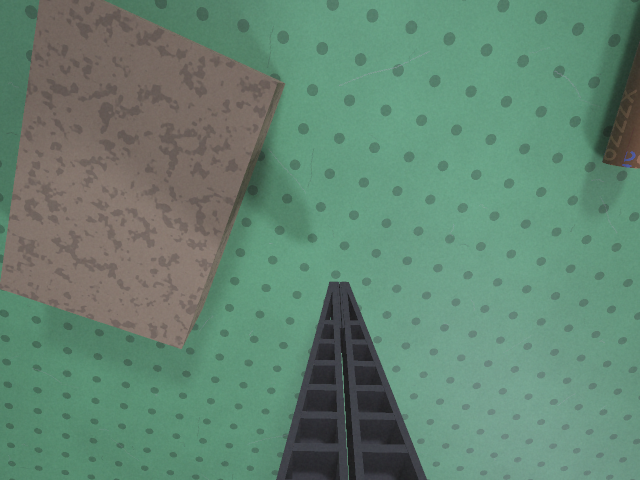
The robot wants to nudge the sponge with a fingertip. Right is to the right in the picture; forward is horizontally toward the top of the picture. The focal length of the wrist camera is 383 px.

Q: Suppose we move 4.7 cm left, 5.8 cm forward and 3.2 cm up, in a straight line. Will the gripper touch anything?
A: No

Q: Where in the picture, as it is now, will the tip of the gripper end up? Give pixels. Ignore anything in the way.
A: (165, 157)

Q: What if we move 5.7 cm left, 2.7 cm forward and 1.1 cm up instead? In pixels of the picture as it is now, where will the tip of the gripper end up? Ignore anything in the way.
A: (169, 238)
